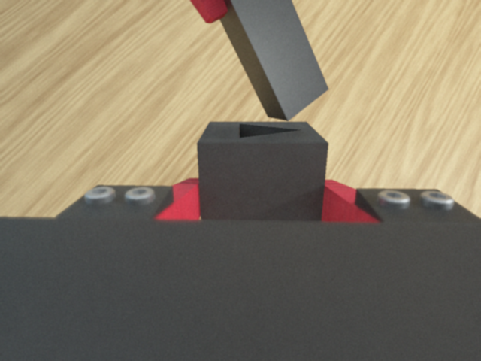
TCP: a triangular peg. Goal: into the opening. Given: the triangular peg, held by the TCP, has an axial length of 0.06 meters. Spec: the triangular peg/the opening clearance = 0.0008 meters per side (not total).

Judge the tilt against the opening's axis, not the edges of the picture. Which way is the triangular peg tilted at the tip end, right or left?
Right
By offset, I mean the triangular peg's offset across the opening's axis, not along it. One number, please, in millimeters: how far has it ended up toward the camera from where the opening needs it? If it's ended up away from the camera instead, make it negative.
+5.5 mm
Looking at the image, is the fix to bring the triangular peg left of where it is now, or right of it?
The fix is to bring it left.
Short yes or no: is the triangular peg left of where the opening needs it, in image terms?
No
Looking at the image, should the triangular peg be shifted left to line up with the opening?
Yes
